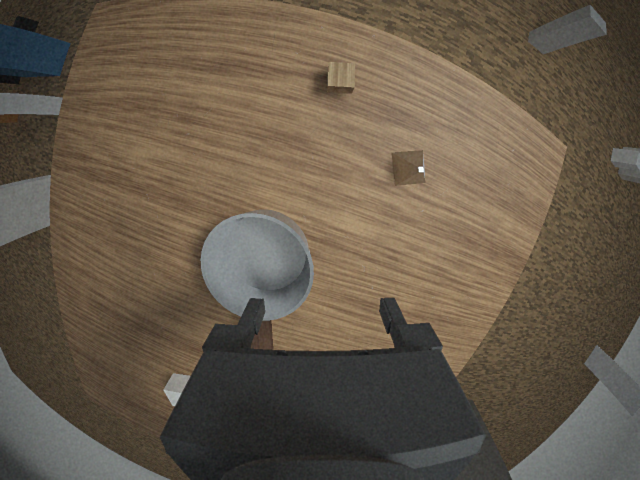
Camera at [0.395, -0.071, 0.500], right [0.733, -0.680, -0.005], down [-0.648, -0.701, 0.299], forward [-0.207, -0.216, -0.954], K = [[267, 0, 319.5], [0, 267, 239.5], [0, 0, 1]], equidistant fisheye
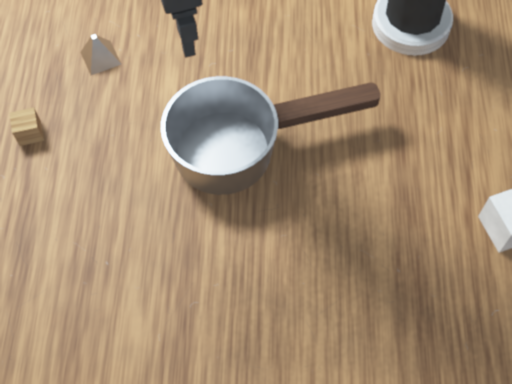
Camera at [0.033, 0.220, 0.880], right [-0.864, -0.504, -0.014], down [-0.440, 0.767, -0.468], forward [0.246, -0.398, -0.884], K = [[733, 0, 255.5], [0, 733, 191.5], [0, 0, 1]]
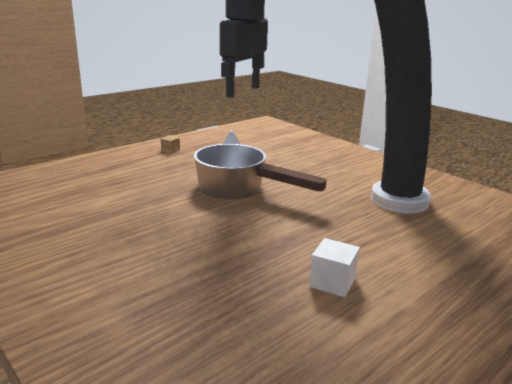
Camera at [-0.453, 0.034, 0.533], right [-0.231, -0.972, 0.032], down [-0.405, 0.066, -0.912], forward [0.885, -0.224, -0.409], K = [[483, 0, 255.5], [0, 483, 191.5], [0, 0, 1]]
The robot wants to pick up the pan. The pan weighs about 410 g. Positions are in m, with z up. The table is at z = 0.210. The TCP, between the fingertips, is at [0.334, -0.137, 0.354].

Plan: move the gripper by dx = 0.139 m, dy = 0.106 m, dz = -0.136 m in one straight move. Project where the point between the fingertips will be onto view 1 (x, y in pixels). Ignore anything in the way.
[350, 83]

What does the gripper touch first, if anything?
Nothing

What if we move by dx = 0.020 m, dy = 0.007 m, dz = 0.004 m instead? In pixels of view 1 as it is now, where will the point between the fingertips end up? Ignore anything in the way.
[339, 282]

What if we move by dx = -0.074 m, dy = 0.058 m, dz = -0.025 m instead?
[202, 292]

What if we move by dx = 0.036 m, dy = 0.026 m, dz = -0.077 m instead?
[332, 213]

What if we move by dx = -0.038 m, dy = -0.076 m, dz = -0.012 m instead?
[350, 379]
